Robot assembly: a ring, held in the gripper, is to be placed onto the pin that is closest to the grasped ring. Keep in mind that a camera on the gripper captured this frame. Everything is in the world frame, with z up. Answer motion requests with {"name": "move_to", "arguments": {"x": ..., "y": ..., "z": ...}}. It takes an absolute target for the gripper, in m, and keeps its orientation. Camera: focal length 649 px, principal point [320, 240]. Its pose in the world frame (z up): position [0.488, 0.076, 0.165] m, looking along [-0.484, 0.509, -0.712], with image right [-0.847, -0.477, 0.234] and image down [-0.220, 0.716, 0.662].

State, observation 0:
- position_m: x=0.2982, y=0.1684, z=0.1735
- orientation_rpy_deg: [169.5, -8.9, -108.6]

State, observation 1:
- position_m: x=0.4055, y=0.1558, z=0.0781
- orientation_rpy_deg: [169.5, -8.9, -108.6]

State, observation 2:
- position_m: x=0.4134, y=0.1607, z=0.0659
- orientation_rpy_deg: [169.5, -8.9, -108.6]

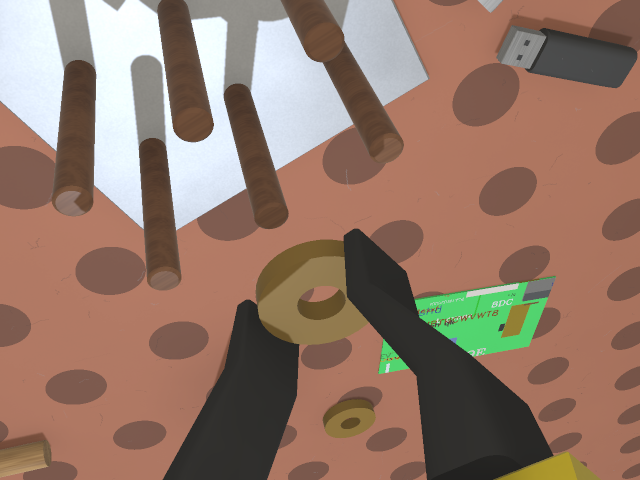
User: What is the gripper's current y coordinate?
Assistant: 0.1607
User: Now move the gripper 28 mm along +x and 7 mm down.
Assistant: {"name": "move_to", "arguments": {"x": 0.4414, "y": 0.1607, "z": 0.0589}}
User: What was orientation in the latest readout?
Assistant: [169.5, -8.9, -108.6]
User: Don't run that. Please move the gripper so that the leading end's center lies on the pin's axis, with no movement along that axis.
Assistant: {"name": "move_to", "arguments": {"x": 0.4201, "y": 0.1615, "z": 0.0659}}
